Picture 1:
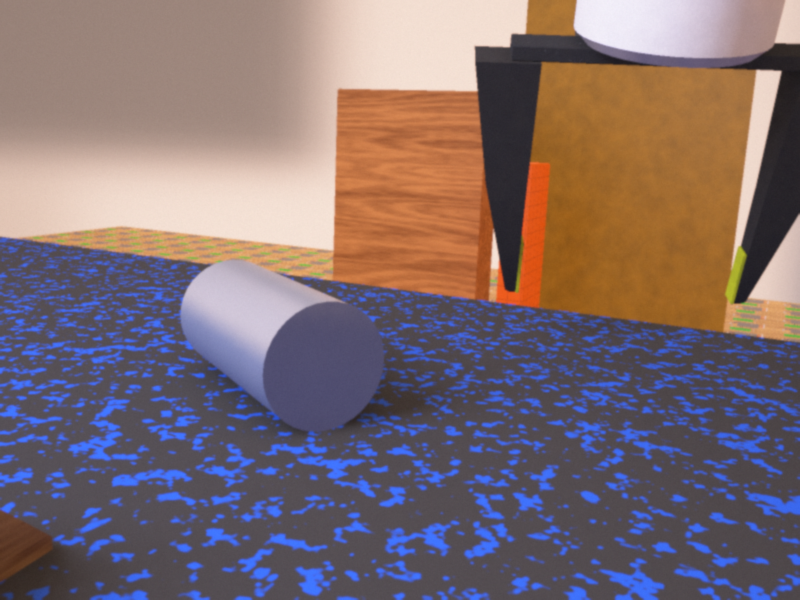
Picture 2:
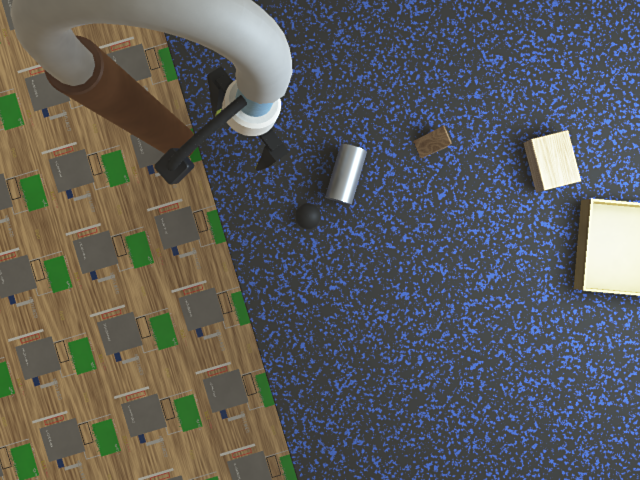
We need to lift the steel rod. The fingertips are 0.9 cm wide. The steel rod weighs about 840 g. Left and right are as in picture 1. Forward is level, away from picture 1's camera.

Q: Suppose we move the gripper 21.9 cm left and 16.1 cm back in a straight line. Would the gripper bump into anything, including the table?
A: Yes.
